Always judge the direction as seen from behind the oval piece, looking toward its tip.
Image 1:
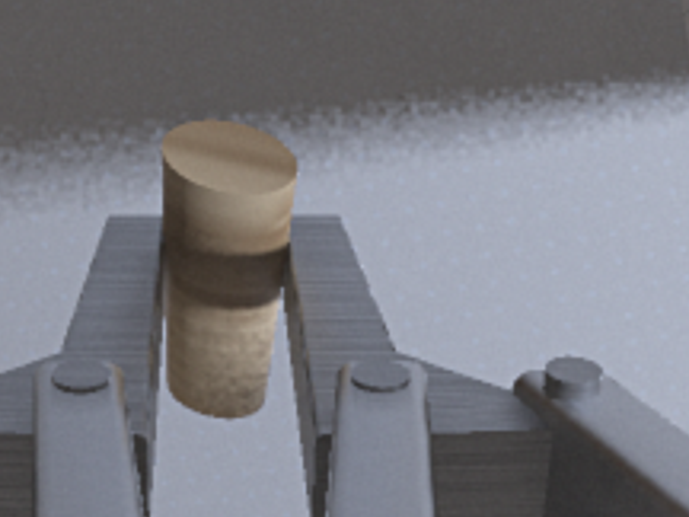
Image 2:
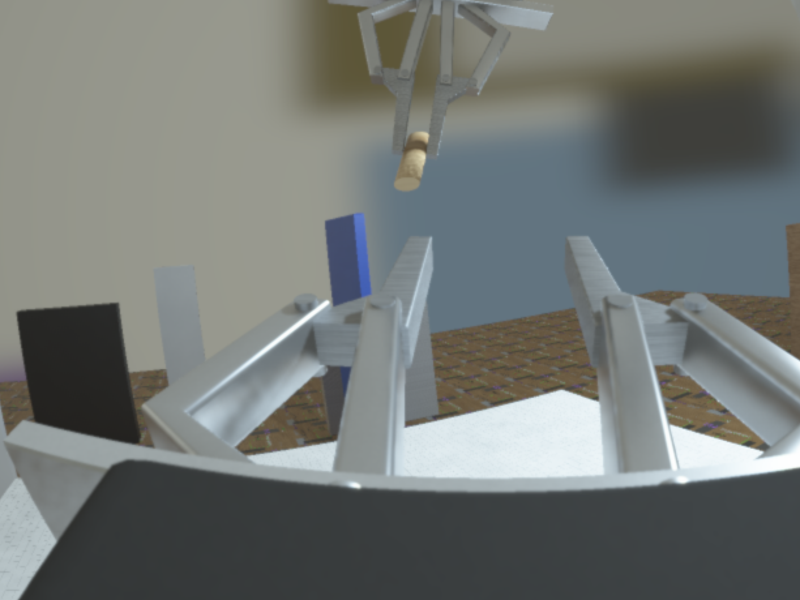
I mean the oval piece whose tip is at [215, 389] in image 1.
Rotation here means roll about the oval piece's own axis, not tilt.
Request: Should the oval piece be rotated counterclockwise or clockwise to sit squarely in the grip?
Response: counterclockwise
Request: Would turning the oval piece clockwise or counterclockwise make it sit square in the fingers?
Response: counterclockwise
